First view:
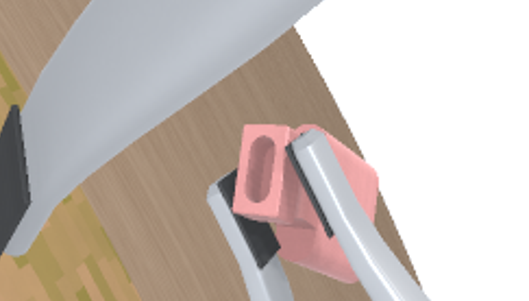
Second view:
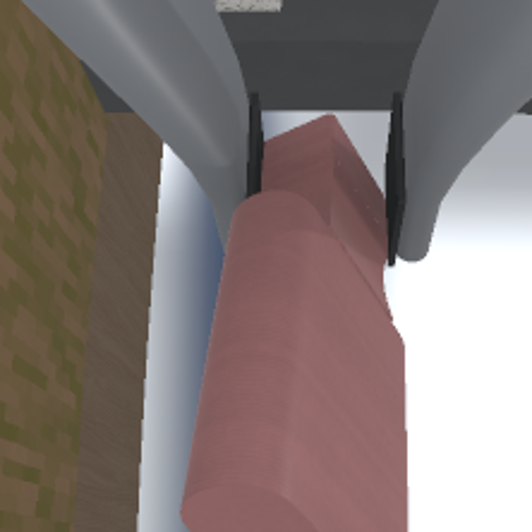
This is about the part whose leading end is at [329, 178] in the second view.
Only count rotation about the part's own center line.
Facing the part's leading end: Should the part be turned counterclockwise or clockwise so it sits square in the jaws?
Counterclockwise
